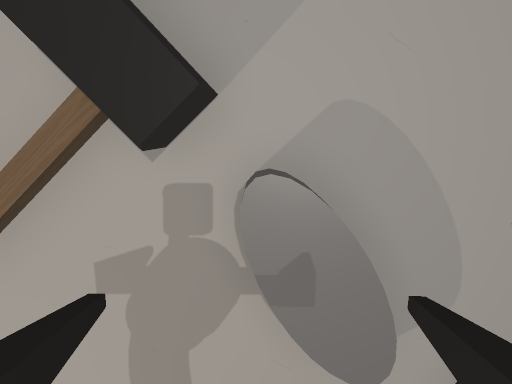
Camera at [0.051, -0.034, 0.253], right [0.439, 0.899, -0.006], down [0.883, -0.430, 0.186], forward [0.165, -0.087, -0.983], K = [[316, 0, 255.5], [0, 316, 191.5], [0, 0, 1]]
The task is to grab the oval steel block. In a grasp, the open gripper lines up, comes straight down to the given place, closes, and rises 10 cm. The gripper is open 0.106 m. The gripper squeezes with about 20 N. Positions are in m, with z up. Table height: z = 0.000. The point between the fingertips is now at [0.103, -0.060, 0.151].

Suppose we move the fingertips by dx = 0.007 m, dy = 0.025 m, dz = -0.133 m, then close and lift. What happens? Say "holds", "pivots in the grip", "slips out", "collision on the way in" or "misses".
slips out

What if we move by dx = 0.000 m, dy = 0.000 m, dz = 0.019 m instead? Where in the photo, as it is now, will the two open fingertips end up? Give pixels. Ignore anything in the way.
[75, 332] and [438, 336]

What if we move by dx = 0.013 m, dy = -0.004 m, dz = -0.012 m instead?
[129, 315] and [397, 318]
